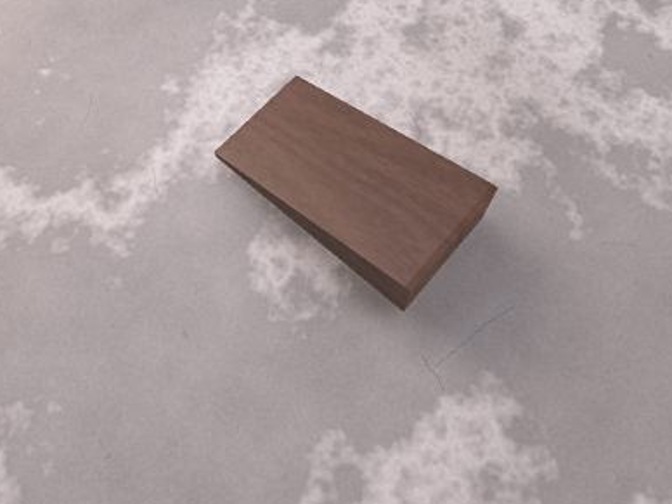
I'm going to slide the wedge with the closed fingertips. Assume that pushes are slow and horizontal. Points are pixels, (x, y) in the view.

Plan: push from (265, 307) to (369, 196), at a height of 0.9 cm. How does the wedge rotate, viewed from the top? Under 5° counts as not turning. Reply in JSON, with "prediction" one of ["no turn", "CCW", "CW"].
{"prediction": "no turn"}
